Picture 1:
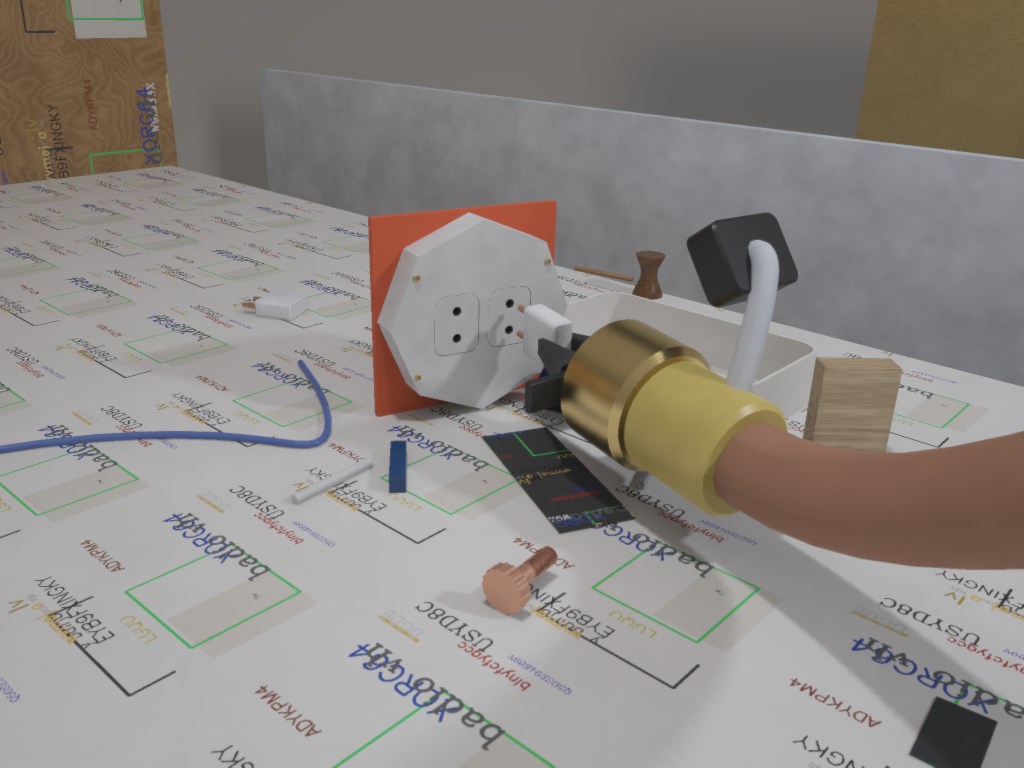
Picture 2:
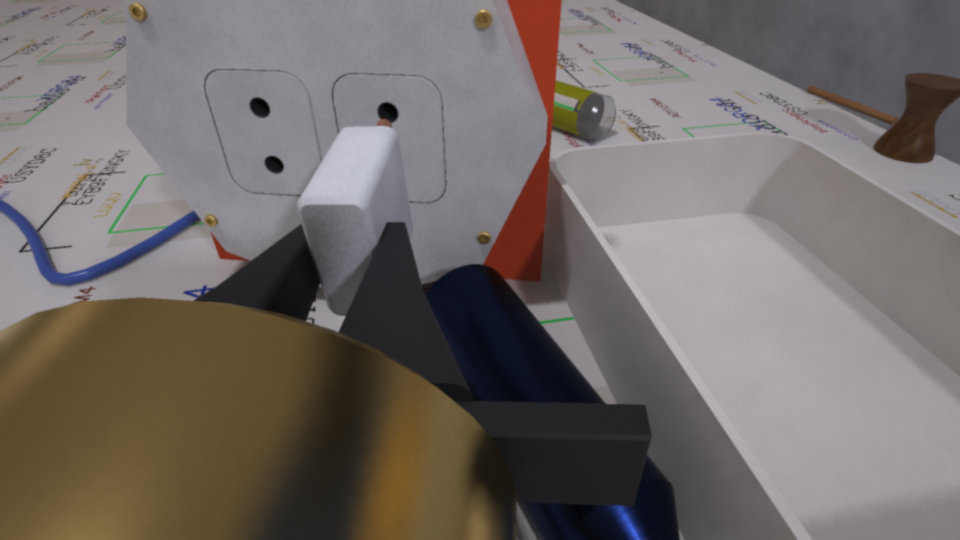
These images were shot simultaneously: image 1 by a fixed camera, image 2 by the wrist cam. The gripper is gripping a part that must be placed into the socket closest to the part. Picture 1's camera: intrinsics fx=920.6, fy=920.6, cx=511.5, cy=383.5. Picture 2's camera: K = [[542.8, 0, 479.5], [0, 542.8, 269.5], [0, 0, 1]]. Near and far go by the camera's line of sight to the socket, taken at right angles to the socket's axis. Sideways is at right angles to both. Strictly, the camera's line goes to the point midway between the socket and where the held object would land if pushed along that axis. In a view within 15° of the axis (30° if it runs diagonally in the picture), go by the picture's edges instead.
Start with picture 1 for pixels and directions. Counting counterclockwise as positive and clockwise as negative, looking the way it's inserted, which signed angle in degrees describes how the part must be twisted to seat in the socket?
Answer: -2°
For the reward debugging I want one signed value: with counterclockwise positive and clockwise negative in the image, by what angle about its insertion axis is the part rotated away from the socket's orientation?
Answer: 2°
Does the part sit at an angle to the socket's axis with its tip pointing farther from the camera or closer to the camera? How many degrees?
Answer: 5° closer
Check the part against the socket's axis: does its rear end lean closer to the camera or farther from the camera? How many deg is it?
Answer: 5° farther
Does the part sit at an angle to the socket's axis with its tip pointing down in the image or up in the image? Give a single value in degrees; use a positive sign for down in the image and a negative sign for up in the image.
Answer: -1
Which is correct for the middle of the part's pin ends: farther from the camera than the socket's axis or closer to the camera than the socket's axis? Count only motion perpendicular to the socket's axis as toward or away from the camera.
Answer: farther
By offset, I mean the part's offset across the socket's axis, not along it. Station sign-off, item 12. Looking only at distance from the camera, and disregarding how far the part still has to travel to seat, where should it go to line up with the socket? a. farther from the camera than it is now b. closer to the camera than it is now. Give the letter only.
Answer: b
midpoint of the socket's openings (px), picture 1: (509, 316)
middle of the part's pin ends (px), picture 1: (519, 320)
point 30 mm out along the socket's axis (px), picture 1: (531, 330)
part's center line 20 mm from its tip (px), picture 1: (535, 330)
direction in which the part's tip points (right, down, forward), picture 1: [-0.54, -0.39, 0.75]
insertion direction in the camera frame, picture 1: [-0.49, -0.35, 0.80]
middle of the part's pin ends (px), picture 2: (390, 155)
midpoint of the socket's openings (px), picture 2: (391, 142)
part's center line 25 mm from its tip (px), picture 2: (371, 201)
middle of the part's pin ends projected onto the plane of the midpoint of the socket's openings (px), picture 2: (398, 142)
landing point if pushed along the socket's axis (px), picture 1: (512, 316)
